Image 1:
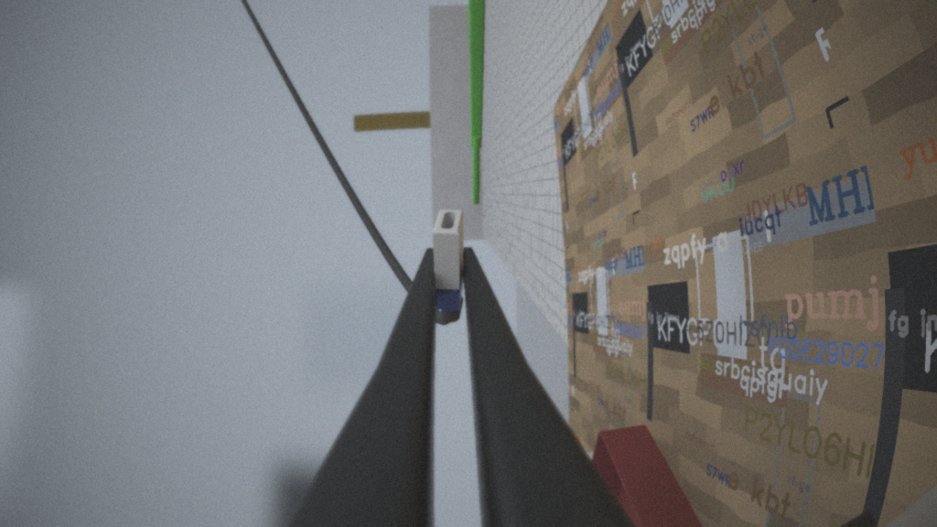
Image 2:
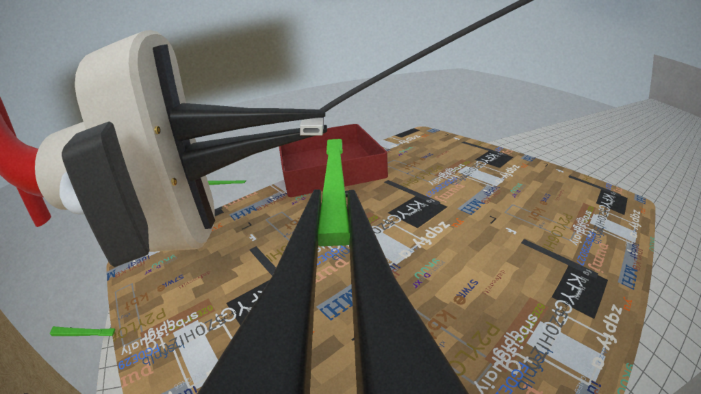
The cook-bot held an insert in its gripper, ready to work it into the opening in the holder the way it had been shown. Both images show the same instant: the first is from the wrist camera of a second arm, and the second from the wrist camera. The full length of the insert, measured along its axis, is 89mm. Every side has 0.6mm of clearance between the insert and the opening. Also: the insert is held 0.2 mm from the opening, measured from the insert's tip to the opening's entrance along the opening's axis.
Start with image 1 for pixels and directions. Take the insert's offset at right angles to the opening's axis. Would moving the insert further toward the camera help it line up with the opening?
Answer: Yes
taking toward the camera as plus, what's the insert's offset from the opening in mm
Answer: -12.5 mm
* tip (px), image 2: (334, 140)
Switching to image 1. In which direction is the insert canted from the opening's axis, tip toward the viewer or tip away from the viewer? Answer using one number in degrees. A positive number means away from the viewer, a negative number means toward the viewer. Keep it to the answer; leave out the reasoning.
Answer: 0
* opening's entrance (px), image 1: (448, 220)
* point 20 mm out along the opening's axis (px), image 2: (308, 142)
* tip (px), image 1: (475, 198)
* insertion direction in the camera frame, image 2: [-0.03, -0.49, 0.87]
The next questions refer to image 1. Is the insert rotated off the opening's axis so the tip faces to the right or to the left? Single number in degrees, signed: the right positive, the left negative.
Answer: 0
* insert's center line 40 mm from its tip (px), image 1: (476, 46)
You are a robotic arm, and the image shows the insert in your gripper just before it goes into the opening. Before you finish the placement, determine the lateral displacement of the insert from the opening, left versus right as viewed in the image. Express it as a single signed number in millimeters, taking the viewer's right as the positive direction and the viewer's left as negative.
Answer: +6.9 mm
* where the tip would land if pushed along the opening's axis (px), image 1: (475, 199)
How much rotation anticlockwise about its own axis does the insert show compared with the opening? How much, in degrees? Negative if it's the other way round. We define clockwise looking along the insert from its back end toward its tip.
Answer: 4
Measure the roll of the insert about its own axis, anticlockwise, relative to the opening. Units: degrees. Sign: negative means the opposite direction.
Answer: 4
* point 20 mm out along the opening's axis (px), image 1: (446, 139)
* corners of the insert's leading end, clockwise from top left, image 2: (327, 139), (341, 138), (341, 141), (327, 142)
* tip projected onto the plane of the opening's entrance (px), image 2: (334, 140)
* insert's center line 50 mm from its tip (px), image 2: (334, 181)
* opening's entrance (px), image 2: (311, 130)
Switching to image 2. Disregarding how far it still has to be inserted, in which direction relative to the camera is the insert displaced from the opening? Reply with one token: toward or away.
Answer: away
